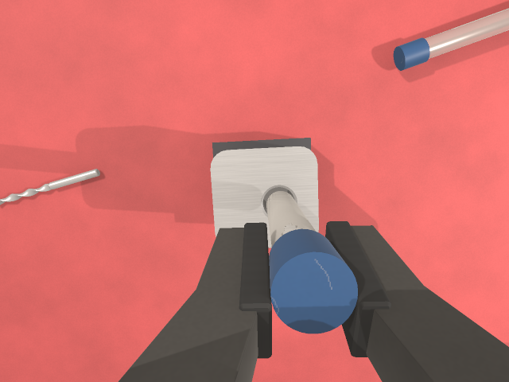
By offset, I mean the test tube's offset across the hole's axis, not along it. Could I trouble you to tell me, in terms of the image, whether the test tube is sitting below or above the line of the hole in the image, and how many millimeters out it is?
Above, 1.1 mm
